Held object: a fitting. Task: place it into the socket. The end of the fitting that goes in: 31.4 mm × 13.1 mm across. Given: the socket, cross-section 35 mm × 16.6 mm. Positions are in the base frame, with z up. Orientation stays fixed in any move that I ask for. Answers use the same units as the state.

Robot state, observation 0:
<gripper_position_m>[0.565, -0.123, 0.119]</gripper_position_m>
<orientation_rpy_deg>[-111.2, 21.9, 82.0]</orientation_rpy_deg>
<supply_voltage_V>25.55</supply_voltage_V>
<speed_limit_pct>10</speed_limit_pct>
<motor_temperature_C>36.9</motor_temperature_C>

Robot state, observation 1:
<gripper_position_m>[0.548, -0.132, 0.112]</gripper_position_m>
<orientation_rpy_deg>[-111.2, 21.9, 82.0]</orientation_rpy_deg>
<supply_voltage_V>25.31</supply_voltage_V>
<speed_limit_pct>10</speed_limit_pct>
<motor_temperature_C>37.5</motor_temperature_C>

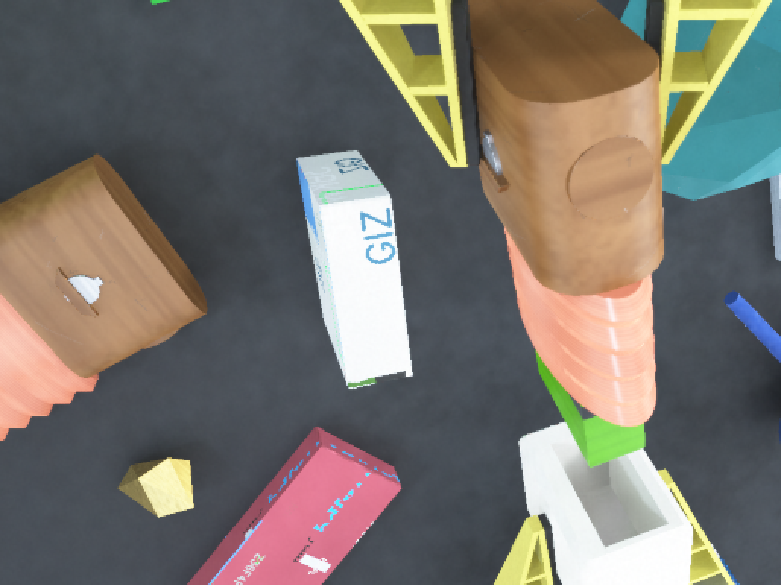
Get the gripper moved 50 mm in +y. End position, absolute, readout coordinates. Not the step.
[0.548, -0.082, 0.112]
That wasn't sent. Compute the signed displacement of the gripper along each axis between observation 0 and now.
[-0.017, -0.009, -0.007]
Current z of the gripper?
0.112
